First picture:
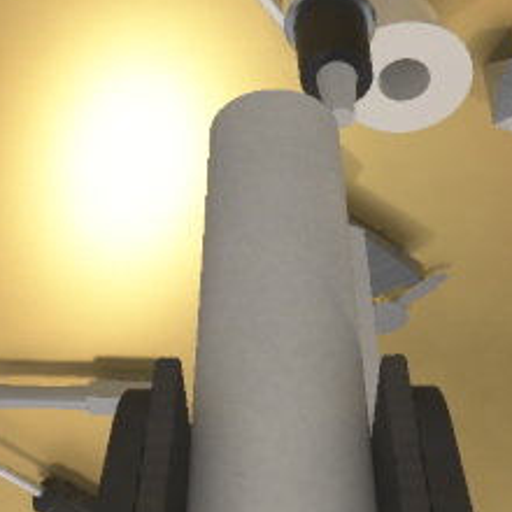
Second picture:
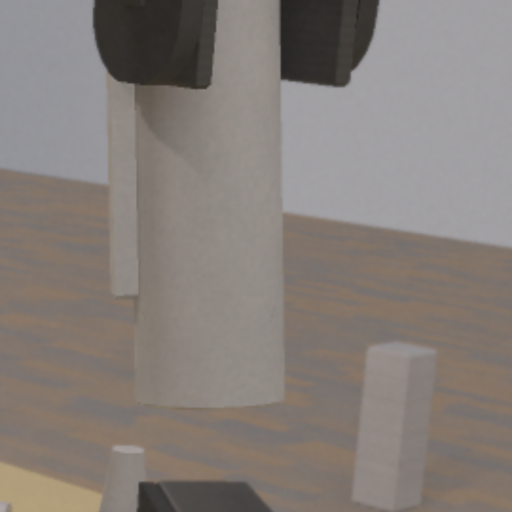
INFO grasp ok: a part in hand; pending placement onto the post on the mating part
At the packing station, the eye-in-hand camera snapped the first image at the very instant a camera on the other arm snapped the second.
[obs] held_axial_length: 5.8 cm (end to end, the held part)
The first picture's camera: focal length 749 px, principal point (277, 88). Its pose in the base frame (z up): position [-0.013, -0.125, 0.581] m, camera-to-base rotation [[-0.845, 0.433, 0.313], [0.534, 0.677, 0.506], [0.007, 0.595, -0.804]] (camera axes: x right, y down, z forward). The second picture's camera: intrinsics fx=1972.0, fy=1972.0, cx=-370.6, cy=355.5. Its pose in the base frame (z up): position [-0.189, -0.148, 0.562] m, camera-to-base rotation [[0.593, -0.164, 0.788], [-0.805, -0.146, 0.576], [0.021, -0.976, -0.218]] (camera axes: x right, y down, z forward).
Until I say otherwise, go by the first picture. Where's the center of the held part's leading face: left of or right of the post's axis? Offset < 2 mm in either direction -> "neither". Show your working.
Leading end at (274, 133), post at (341, 118)
Gap along the axis ≈ 5.2 mm
Pushed straight on, it lands at (273, 106)
Its miss has a component of 66.5 px left
Scale that way ≈ 7.87 px/mm
Offset = 66.5 / 7.87 = 8.4 mm
Answer: left
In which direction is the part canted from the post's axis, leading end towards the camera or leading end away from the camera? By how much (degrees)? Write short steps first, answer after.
If it were straight, the part would be seen about 40° from end-on
It's seen about 48° from end-on
Its back end leans 48 - 40 = 8° away from the camera, so its leading end points towards the camera
Answer: towards, 8°
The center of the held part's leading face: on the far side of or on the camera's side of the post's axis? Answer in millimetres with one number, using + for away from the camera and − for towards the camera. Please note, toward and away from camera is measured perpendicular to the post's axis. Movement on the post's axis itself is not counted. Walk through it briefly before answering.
The first picture: leading end at (274, 133), post at (341, 118)
The second picture: leading end at (209, 401), post at (128, 449)
Let g be the gap along the axis, d the offset away from the first picture's camera, and s the offset to the right in the first picture
s ≈ -8.4 mm
In the first picture it looks 0.8 mm out along the axis: 0.63 g + 0.77 d + 0.05 s = 0.8
In the second picture it looks 6.0 mm out along the axis: 0.97 g + 0.19 d - 0.16 s = 6.0
Solving: g = 5.3 mm, d = -2.8 mm
Answer: -2.8
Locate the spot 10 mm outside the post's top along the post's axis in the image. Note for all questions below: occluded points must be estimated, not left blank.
(347, 171)
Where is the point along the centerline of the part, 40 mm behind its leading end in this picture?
(281, 493)
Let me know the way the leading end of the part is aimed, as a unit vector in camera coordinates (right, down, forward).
[-0.02, -0.70, 0.71]
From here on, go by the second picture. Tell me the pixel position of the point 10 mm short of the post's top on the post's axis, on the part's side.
(135, 359)
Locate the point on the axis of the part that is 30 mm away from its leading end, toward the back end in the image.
(205, 124)
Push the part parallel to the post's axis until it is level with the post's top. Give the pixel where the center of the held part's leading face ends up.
(205, 447)
